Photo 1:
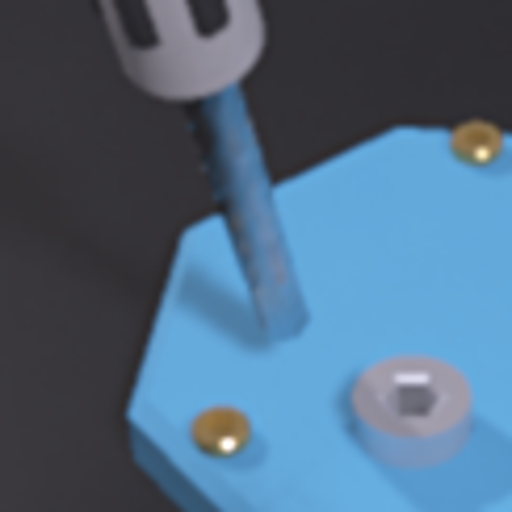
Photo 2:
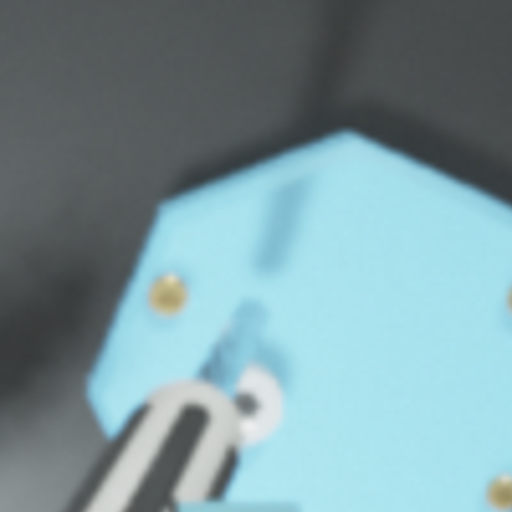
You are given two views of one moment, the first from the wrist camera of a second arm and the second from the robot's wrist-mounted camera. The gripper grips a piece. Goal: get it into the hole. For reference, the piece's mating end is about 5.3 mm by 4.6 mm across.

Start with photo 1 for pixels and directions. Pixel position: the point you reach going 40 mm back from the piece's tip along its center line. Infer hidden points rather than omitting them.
(203, 76)
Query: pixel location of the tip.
(286, 323)
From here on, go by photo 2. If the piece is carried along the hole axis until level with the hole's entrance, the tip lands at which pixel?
(250, 308)
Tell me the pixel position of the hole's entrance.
(242, 407)
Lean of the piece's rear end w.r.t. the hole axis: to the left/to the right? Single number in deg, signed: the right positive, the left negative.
-14.6
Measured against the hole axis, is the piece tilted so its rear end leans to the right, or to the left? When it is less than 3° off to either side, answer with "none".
Left
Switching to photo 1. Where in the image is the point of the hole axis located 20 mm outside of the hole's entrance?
(409, 246)
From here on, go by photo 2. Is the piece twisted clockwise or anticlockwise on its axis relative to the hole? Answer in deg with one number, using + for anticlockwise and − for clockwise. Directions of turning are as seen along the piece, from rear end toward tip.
-1.2
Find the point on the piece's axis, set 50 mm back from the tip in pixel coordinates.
(178, 451)
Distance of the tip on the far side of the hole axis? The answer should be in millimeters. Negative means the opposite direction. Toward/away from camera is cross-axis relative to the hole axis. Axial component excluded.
-14
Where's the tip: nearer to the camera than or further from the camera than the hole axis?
Nearer
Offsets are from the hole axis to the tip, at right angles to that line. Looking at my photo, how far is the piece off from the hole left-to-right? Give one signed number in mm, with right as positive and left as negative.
+5 mm
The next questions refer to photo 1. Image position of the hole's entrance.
(412, 395)
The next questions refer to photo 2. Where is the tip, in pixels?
(252, 313)
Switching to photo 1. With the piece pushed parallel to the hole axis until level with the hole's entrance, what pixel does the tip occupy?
(287, 341)
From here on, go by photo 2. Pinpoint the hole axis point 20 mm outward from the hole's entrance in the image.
(257, 461)
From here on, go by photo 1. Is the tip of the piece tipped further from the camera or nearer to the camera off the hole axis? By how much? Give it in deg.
Further, 13.1°
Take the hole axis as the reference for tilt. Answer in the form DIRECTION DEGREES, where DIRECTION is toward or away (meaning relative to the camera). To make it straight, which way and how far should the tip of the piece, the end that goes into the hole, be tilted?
toward 13.1
